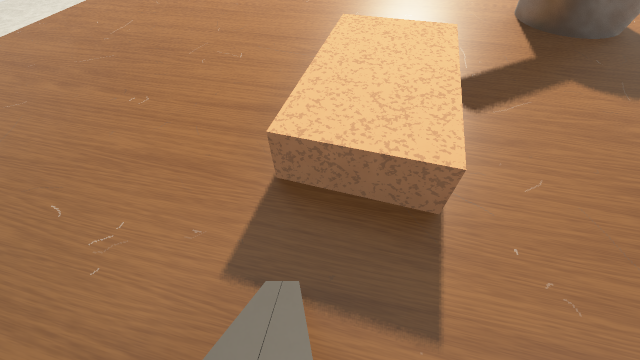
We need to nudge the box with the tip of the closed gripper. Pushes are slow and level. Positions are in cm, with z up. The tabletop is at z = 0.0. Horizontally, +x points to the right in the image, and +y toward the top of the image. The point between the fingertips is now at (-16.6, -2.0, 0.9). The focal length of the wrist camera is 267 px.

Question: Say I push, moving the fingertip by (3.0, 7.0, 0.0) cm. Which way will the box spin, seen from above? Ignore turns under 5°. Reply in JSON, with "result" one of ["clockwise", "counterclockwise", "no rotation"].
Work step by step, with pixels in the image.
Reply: The push goes from (283, 289) to (346, 162).
In the image, it goes mostly up.
The center of mass is at (379, 89). Projected to the push's height, it's at (377, 100).
The push's line passes through the center of mass.
Pushing up, through the center of mass, slides it with almost no turn.
Answer: {"result": "no rotation"}

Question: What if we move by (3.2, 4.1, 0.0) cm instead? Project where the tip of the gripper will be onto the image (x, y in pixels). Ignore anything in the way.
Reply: (354, 204)

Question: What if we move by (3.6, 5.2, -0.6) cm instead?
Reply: (358, 194)
